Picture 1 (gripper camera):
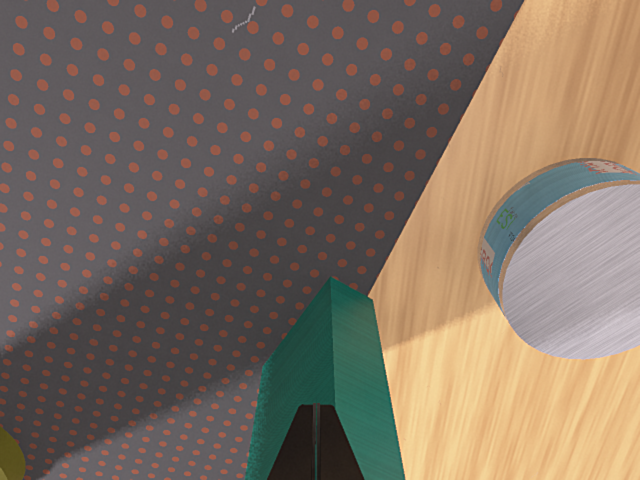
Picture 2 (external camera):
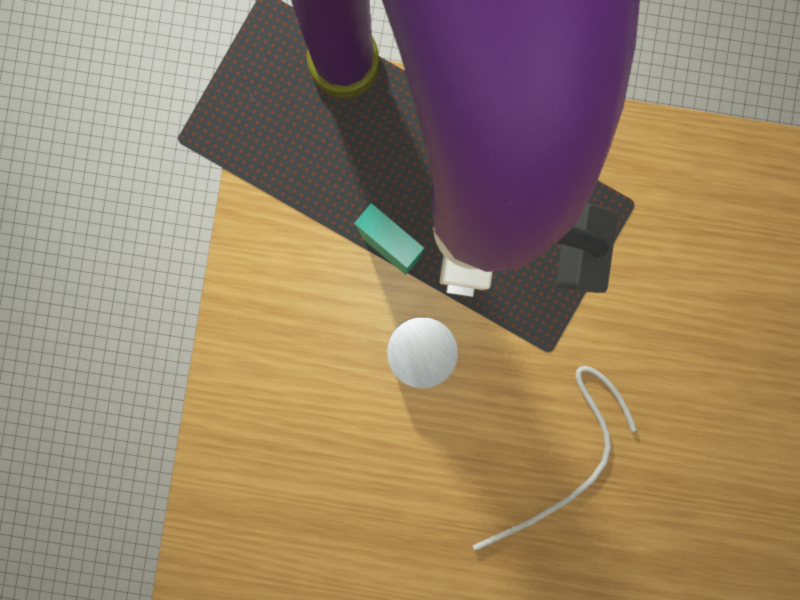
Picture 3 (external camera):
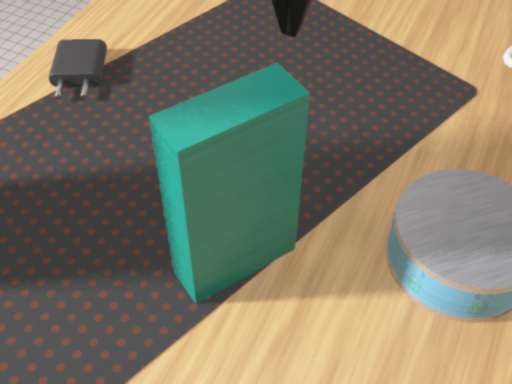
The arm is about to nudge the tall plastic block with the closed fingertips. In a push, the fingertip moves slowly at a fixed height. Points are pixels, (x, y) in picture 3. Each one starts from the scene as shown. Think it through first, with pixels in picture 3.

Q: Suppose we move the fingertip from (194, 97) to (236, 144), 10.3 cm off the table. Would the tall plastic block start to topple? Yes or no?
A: Center of mass: (233, 193)
The push is 10.3 cm up, and the edge of the base is 1.3 cm past the center of mass.
Tipping takes table friction over about 0.1, and most tables have more.
Answer: Yes

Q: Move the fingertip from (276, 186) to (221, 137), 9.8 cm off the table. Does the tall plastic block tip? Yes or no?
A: Center of mass: (233, 193)
The push is 9.8 cm up, and the edge of the base is 1.3 cm past the center of mass.
Tipping takes table friction over about 0.1, and most tables have more.
Answer: Yes
